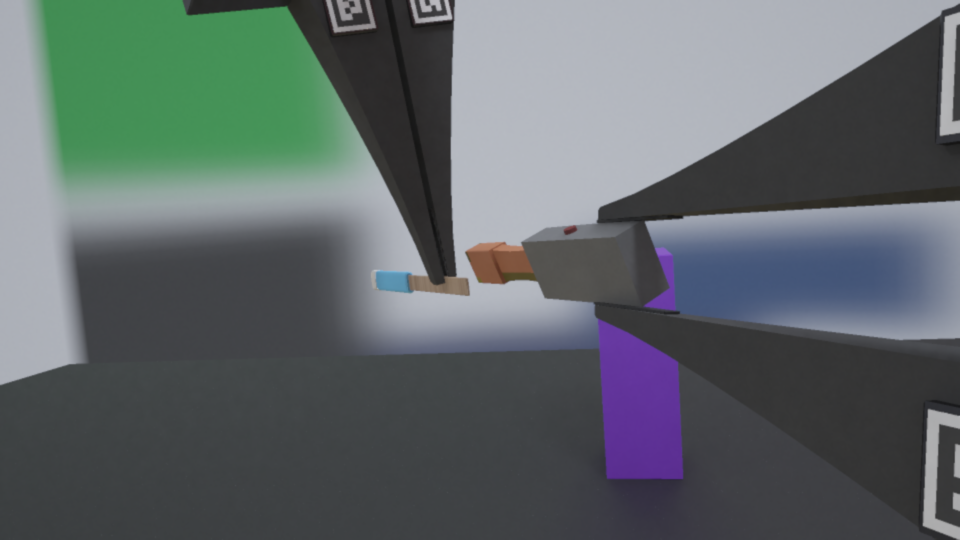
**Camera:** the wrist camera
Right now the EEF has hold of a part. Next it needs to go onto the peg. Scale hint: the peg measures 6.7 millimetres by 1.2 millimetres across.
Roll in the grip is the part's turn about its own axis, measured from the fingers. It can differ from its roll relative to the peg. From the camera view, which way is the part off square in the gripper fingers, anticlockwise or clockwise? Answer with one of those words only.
anticlockwise
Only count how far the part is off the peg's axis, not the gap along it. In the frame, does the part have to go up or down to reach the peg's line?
It has to go down in the frame.
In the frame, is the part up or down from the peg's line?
It's up from the line in the frame.
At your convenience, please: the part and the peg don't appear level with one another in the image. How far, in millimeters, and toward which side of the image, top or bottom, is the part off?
Toward the top, 8.7 mm
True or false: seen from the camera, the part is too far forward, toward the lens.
False
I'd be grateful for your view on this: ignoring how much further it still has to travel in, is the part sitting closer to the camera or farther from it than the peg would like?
farther
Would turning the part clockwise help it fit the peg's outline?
Yes.
